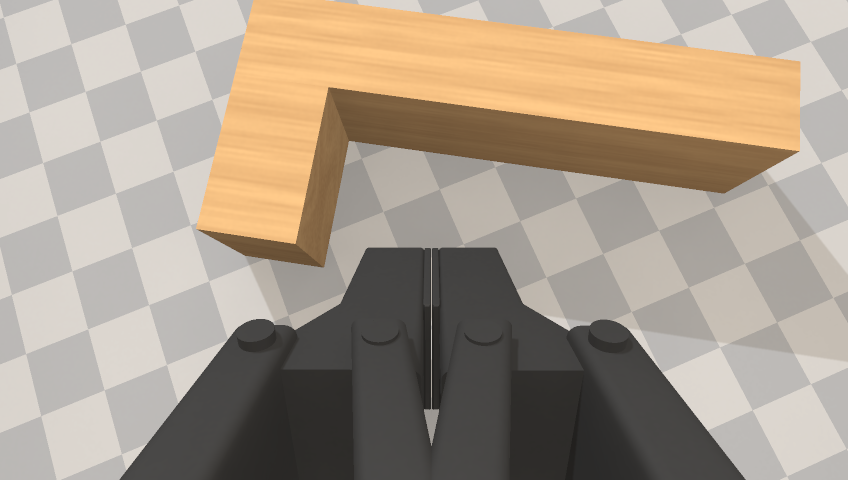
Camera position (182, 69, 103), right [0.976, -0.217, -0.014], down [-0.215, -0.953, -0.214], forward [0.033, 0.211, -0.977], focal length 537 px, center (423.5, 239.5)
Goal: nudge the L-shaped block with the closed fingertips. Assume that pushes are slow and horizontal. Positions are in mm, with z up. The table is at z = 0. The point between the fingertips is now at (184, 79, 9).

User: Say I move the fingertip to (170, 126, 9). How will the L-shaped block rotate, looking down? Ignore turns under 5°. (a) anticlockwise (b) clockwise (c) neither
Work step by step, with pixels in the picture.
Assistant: The push goes from (431, 297) to (303, 76).
In the picture, it goes mostly up.
The center of mass is at (457, 117). Projected to the push's height, it's at (456, 123).
The push's line passes left of the center of mass.
Pushing up, left of the center of mass, turns it clockwise.
Answer: b

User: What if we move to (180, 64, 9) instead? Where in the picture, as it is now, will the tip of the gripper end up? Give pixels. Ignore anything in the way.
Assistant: (423, 390)

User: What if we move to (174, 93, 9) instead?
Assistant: (360, 234)
